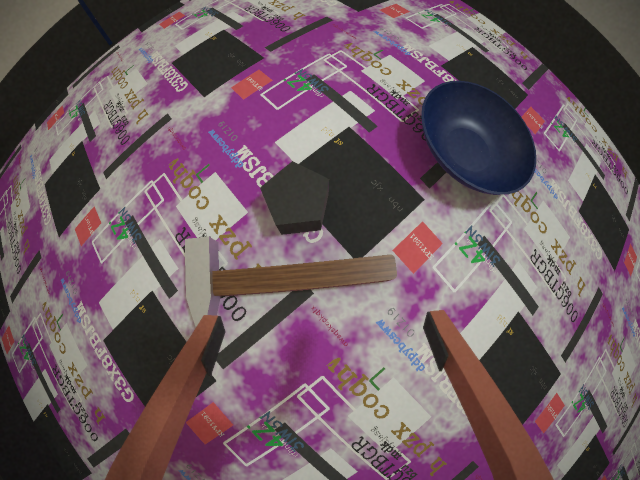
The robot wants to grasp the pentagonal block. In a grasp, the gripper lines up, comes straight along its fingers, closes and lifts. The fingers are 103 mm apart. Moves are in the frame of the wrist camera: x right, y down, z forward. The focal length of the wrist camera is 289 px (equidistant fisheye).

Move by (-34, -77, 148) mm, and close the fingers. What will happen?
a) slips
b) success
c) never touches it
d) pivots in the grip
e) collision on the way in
b

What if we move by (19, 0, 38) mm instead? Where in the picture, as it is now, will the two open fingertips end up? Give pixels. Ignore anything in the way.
(271, 308) and (430, 302)

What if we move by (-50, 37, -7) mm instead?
(147, 379) and (327, 394)
